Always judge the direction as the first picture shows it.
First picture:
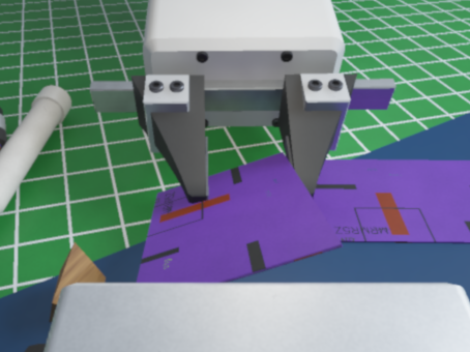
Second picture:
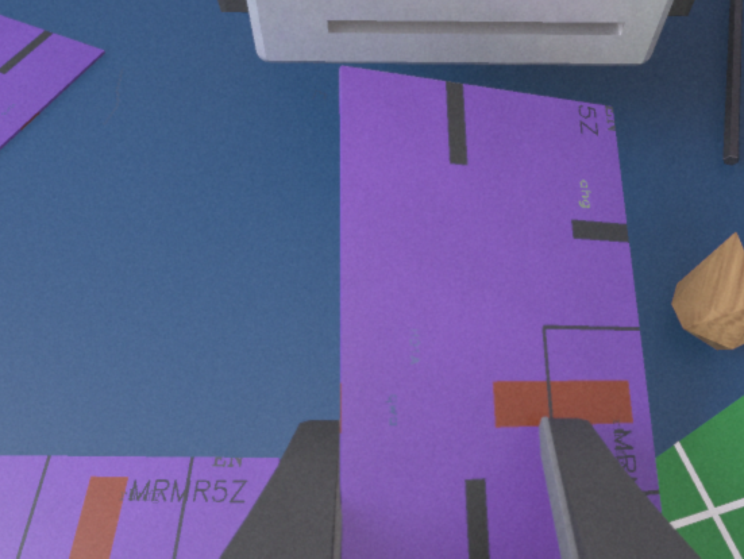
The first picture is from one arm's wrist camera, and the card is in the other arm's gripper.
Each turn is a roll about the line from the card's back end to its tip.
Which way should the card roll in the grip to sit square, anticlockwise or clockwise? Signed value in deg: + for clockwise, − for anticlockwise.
+18

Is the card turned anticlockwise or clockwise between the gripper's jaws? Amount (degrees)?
anticlockwise, 18 degrees
